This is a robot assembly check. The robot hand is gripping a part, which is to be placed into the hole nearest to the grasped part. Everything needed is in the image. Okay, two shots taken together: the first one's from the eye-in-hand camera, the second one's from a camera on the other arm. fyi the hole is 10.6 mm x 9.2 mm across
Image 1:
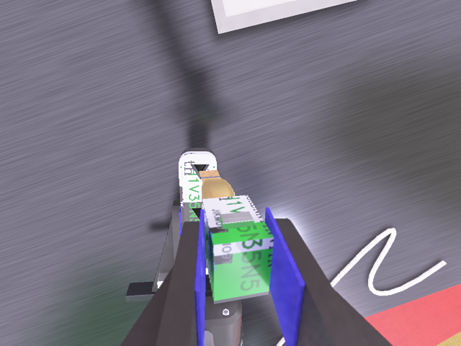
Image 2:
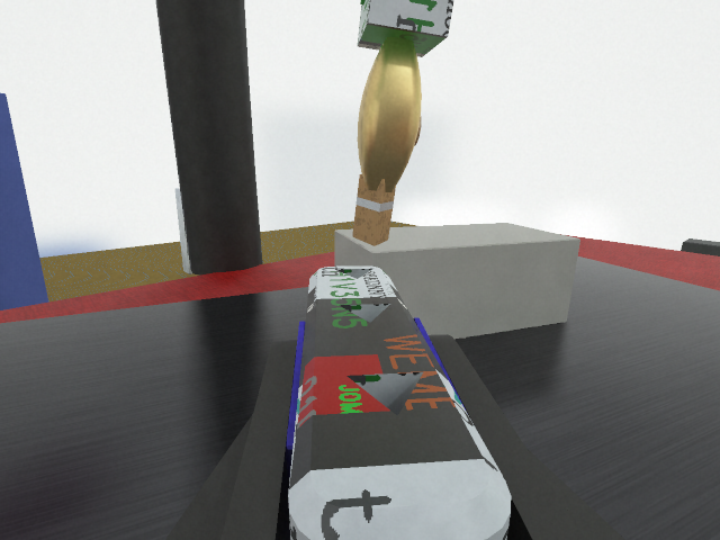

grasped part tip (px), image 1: x=208, y=175
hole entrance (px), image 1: x=200, y=169
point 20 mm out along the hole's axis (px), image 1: x=199, y=183
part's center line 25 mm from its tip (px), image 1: x=216, y=197
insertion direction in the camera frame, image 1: [-0.11, -0.34, 0.93]
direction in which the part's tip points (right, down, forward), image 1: [-0.22, -0.37, 0.90]
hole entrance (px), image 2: x=355, y=272
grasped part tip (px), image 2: x=371, y=241
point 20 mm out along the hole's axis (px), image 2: x=355, y=193
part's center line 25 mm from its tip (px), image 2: x=385, y=137
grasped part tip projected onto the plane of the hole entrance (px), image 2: x=371, y=272
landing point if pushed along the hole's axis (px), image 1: x=207, y=170

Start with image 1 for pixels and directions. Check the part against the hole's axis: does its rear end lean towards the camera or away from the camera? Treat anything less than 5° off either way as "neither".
neither

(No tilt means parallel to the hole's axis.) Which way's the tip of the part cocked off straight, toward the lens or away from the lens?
Toward

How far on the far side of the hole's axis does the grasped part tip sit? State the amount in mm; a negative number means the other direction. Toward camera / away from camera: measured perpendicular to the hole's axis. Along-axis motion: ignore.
0

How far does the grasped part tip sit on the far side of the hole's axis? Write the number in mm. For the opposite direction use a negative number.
0

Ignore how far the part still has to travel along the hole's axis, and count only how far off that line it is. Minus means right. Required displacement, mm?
4 mm

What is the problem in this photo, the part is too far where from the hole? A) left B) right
B

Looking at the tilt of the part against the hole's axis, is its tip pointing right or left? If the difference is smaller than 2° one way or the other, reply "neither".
left

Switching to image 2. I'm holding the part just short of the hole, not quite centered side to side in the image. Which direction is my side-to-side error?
Rightward.

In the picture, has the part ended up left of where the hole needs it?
No
